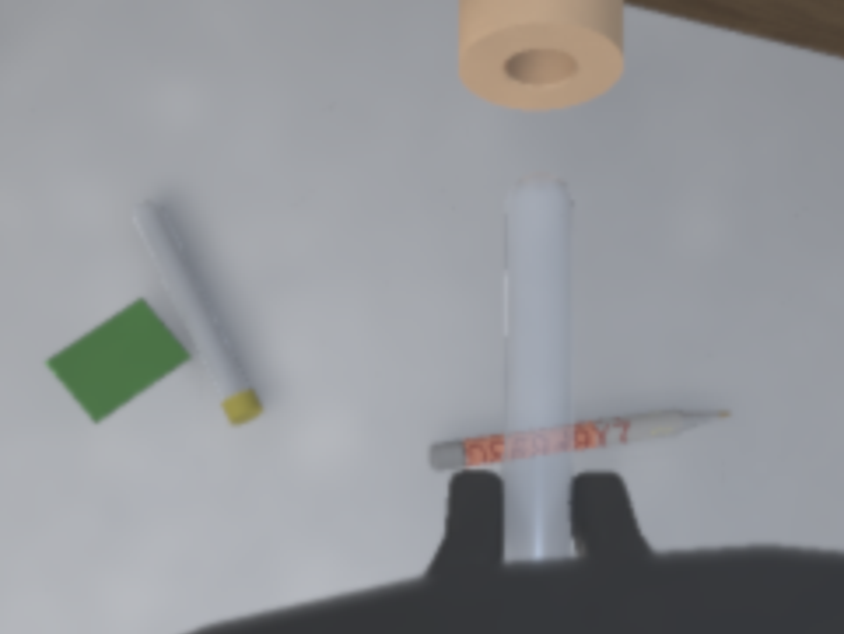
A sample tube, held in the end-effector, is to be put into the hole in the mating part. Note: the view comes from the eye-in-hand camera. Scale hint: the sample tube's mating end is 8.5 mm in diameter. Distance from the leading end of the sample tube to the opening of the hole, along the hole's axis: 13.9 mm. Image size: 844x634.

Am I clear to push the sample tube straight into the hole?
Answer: Yes. It's lined up and straight, so slide it straight in.
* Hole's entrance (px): (540, 69)
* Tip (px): (539, 176)
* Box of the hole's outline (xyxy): [505, 50, 576, 87]
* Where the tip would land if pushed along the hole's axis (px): (540, 69)
